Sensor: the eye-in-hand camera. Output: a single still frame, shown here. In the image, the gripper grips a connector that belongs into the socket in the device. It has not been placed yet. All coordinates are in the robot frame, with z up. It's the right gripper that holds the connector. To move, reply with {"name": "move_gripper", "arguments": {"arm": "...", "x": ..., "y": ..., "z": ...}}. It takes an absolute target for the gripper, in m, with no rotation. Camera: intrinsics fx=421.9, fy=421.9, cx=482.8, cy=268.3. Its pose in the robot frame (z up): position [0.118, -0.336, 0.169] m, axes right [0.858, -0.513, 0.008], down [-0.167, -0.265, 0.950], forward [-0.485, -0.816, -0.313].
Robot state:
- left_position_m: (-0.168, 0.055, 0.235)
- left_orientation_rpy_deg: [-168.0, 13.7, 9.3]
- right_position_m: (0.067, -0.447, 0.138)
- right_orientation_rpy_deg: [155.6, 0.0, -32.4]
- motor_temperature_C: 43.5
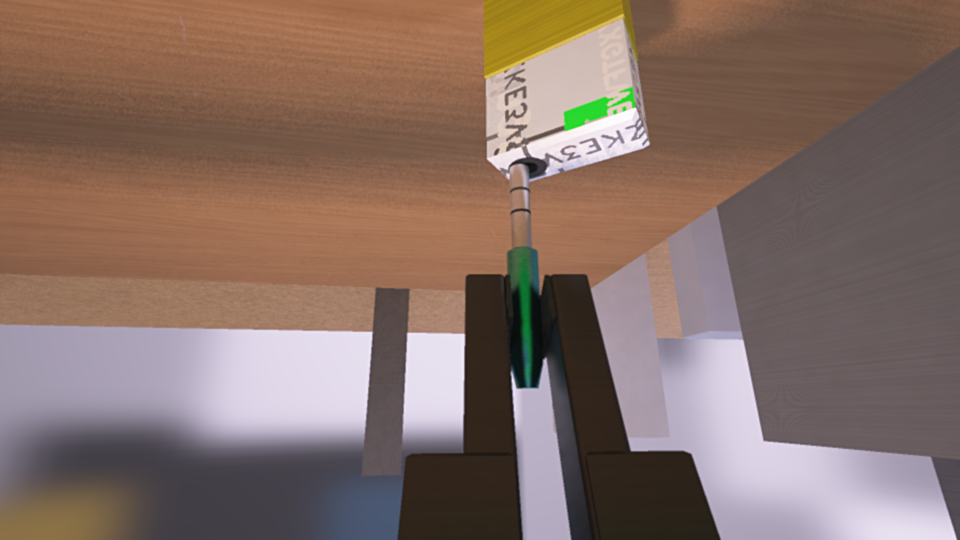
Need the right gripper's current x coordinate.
0.067 m

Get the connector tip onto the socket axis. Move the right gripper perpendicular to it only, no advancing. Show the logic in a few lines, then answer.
Now at (0.067, -0.447, 0.138)
Move by (0.002, -0.002, 0.000)
x: 0.067 + 0.002 = 0.069
y: -0.447 - 0.002 = -0.449
z: 0.138 + 0.000 = 0.138
Answer: {"name": "move_gripper", "arguments": {"arm": "right", "x": 0.069, "y": -0.449, "z": 0.138}}
